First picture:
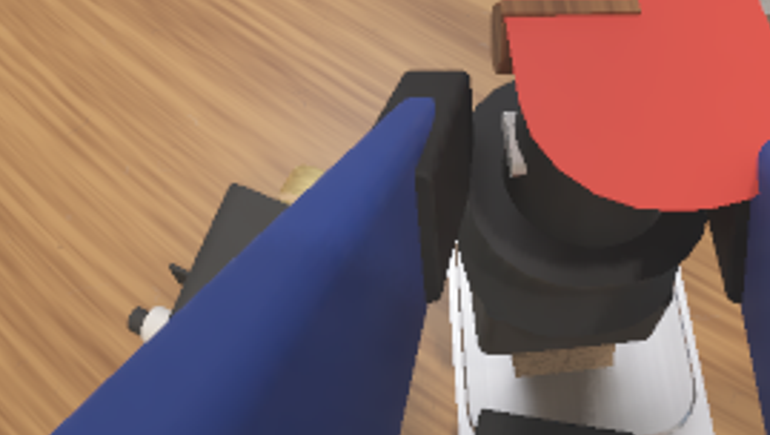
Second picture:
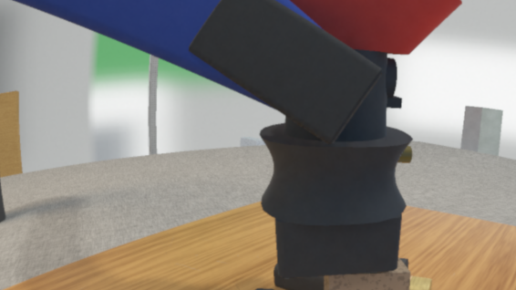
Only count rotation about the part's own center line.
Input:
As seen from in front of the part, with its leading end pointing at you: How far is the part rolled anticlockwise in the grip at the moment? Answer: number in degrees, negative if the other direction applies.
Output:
-11
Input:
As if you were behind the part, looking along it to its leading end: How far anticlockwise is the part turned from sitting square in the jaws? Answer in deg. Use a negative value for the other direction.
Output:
11
